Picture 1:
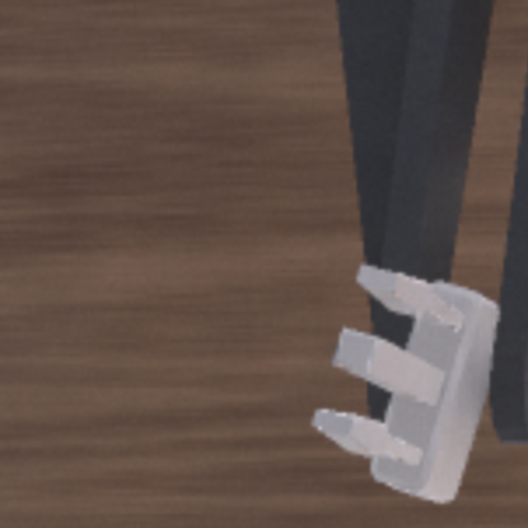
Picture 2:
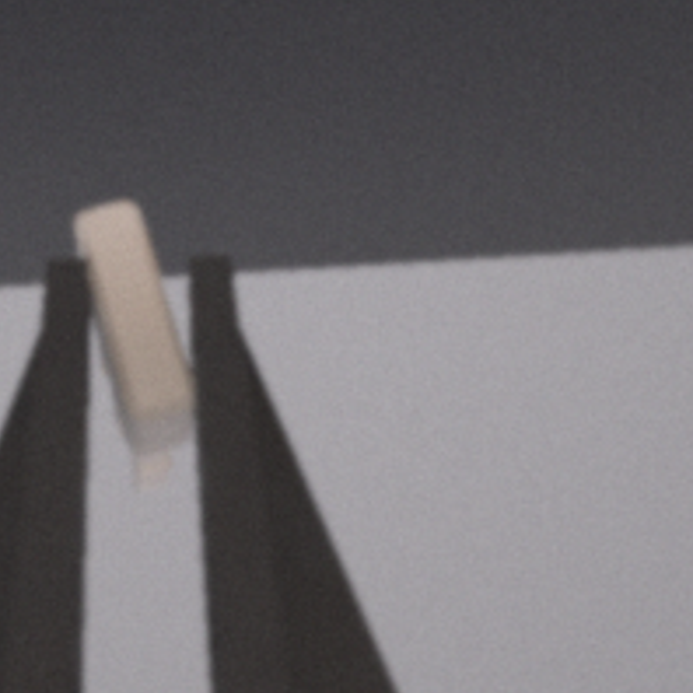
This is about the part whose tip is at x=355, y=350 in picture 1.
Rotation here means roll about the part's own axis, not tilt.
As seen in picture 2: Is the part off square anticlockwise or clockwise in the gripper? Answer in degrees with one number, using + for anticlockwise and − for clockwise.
15
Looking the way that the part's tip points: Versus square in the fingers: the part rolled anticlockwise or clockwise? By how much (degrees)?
anticlockwise, 15 degrees
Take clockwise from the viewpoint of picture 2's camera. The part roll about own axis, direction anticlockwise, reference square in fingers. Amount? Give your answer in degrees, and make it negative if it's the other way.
15
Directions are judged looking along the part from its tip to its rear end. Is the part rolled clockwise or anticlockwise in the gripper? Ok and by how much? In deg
clockwise, 15 degrees
